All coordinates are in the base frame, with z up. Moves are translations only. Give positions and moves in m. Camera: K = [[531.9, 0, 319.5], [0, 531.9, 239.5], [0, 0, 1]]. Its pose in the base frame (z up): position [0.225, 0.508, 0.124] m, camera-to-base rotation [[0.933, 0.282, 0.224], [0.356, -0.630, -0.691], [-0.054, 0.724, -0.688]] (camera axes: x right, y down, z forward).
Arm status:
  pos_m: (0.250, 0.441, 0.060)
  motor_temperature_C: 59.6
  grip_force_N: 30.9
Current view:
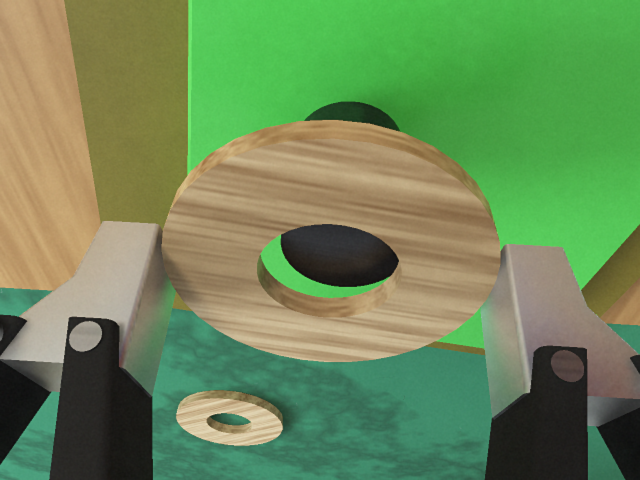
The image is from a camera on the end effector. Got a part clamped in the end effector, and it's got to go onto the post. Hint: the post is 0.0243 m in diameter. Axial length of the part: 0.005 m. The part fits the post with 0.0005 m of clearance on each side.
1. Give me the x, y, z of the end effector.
(0.250, 0.441, 0.060)

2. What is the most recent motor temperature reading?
59.6 C
